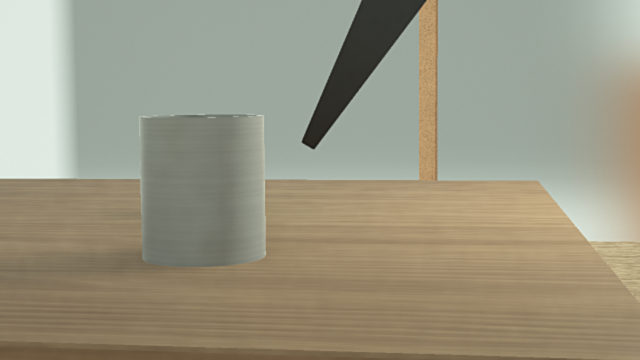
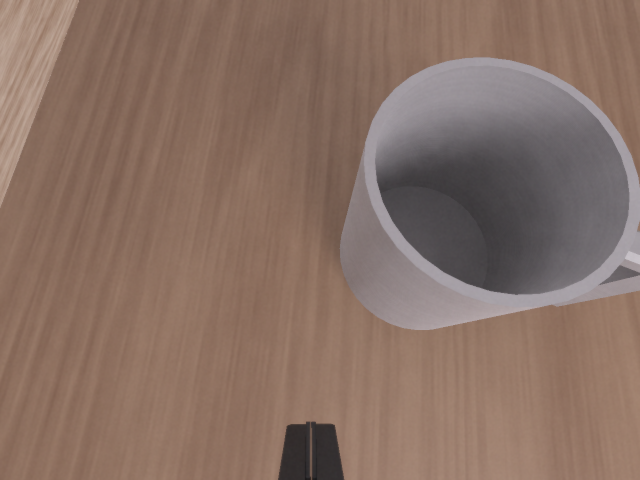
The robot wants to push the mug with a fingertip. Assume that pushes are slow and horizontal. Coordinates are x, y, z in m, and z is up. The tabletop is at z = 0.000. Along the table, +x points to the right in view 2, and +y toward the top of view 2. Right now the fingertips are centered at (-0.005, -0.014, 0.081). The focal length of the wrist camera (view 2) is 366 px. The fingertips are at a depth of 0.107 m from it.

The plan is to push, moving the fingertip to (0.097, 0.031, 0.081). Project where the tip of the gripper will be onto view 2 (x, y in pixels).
(613, 286)

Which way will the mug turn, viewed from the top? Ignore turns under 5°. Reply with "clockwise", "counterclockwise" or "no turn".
no turn
